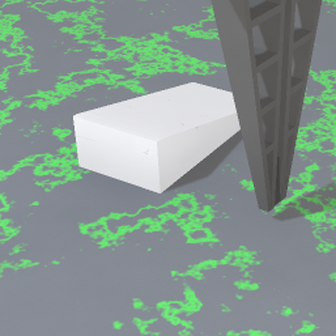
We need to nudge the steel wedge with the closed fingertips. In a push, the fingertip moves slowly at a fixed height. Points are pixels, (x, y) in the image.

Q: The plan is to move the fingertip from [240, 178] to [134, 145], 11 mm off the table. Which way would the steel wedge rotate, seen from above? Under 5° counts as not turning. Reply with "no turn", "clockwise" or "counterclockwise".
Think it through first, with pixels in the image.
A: In the image, it goes mostly left.
The center of mass is at [163, 129]. Projected to the push's height, it's at [162, 121].
The push's line passes below the center of mass.
Pushing left, below the center of mass, turns it clockwise.
Answer: clockwise
